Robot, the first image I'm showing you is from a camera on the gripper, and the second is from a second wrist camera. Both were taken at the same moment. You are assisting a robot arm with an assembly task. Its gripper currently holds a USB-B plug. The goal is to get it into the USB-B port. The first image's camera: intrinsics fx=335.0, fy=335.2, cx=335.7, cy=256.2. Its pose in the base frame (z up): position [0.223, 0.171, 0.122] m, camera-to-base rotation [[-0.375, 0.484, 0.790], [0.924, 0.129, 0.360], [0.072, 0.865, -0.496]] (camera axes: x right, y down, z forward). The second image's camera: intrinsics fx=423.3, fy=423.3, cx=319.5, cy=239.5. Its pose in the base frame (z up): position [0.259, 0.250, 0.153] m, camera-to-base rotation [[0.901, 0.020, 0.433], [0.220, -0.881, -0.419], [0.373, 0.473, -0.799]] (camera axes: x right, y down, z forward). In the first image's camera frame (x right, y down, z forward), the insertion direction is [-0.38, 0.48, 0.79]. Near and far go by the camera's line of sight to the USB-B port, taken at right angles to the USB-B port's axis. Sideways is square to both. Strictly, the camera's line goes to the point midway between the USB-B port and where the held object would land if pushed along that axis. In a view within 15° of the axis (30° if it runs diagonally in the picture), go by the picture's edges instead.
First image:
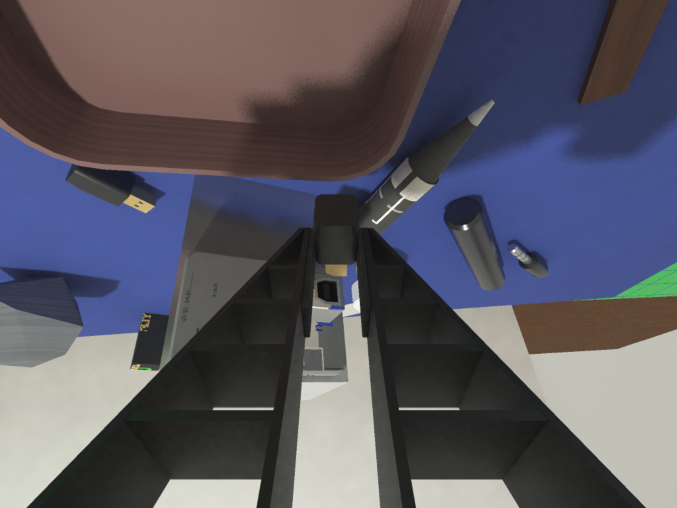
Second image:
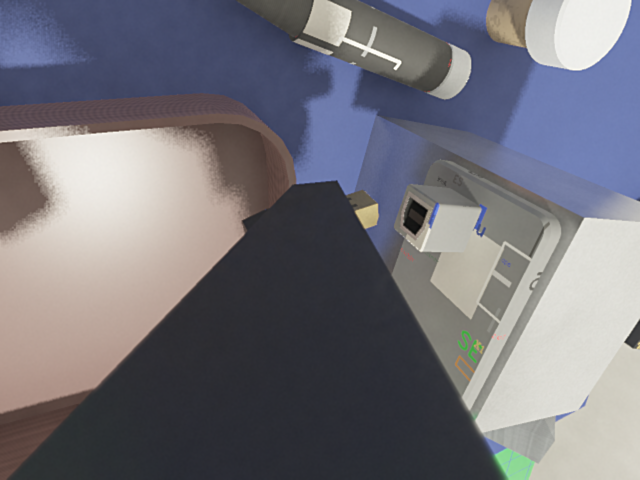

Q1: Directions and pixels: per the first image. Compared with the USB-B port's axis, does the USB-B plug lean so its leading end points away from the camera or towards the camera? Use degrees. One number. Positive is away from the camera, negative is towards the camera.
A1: 15

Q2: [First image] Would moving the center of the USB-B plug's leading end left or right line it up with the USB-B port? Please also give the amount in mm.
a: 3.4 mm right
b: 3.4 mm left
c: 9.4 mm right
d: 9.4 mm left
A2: a

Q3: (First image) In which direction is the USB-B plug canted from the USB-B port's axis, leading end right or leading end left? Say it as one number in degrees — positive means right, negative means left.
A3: 17

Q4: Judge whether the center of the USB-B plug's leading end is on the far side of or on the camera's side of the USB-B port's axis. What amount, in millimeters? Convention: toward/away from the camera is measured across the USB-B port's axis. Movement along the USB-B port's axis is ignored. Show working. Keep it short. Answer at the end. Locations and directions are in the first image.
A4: The first image: leading end at [336, 266], USB-B port at [327, 290]
The second image: leading end at [371, 207], USB-B port at [413, 216]
Let g be the gap along the axis, d the offset away from the first image's camera, and s the offset to the right in the first image
s ≈ -3.4 mm
In the first image it looks 8.5 mm out along the axis: 0.54 g + 0.84 d + 0.02 s = 8.5
In the second image it looks 11.0 mm out along the axis: 0.79 g + 0.28 d - 0.55 s = 11.0
Solving: g = 10.3 mm, d = 3.6 mm
So: 3.6 mm to the far side

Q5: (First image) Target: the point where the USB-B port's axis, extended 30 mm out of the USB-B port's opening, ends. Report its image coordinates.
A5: [363, 251]

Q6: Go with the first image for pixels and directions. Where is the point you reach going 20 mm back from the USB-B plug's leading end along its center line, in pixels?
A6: [336, 235]

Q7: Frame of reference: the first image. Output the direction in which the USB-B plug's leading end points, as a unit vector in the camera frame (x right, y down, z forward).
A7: [0.00, 0.49, 0.87]

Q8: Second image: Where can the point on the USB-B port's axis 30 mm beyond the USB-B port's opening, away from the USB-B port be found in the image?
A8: [309, 210]

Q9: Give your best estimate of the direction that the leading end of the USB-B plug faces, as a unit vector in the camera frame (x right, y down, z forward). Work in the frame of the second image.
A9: [0.92, -0.31, 0.25]

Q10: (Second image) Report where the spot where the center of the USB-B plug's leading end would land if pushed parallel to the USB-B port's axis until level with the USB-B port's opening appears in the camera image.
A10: [403, 210]

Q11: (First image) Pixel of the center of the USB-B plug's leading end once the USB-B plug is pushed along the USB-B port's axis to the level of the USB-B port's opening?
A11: [325, 278]
